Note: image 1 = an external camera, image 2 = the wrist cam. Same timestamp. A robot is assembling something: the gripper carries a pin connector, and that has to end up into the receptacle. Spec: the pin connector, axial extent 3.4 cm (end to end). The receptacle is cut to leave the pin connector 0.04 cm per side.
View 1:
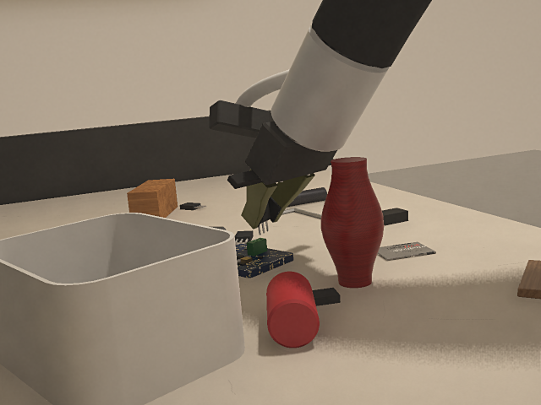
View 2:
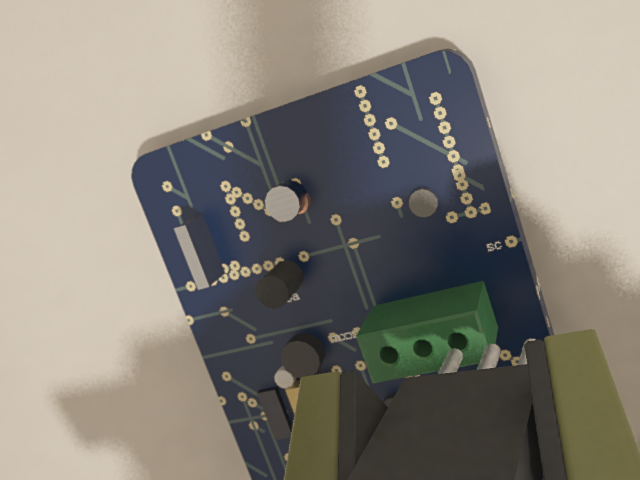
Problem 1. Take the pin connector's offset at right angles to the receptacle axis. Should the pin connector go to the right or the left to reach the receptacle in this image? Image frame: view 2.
The left
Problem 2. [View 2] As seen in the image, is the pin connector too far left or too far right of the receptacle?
Too far right
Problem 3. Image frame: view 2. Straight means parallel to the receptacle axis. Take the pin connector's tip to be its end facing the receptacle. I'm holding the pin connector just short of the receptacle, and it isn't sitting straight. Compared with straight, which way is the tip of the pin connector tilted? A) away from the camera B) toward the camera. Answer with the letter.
B
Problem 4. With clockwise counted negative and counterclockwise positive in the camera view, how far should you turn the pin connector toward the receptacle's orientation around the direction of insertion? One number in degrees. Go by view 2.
+2°
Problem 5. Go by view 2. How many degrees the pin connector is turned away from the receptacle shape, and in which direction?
2° clockwise
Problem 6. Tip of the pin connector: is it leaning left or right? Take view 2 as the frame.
Right.
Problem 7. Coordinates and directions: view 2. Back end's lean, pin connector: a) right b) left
b
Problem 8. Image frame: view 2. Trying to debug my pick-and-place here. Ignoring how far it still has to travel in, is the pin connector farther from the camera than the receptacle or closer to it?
Closer
